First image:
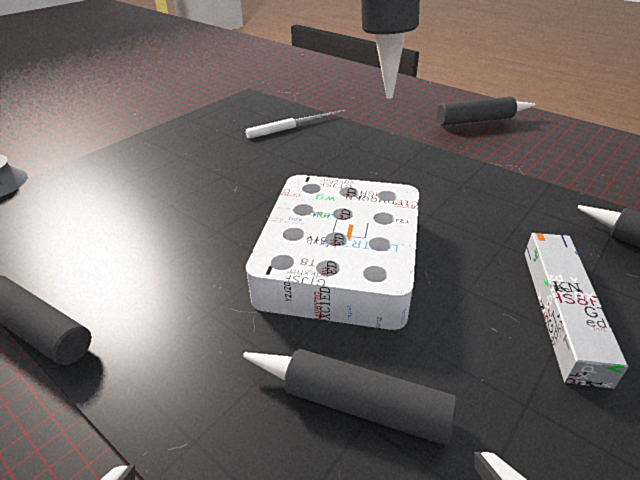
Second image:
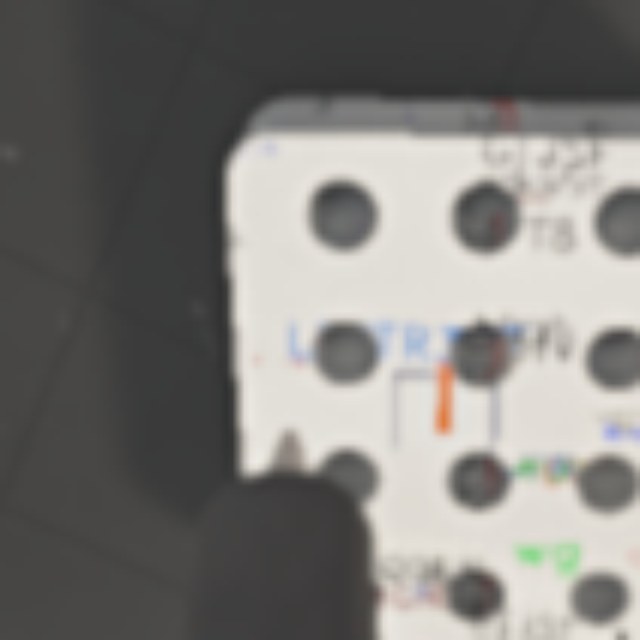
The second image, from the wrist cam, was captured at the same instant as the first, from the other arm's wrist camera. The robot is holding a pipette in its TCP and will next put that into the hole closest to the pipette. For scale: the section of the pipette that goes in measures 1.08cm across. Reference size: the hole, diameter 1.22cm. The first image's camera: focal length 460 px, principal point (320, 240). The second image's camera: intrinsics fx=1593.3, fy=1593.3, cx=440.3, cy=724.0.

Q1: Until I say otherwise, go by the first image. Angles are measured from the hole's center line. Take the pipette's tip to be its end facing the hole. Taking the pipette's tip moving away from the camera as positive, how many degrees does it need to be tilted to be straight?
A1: 5°

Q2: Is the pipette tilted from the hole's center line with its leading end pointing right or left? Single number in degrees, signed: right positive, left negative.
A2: +5

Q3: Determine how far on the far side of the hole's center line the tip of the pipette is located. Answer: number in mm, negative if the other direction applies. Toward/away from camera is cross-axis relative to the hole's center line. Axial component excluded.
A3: +0.3
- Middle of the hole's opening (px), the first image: (375, 273)
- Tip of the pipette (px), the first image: (389, 97)
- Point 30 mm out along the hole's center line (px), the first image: (379, 224)
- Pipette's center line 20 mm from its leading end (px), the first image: (390, 38)
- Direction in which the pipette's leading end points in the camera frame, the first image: [0.08, 0.83, 0.55]
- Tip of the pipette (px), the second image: (290, 437)
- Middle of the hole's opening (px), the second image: (342, 215)
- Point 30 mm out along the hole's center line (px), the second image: (327, 275)
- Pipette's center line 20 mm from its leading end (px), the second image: (287, 527)
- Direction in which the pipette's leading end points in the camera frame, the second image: [-0.06, -0.62, 0.78]
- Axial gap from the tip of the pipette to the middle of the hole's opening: 87.5 mm
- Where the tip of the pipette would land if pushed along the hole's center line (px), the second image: (345, 217)
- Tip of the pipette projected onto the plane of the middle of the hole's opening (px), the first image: (374, 273)

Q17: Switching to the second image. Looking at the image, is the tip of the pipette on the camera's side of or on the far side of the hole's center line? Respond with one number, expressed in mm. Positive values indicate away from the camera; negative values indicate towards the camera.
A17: +0.2
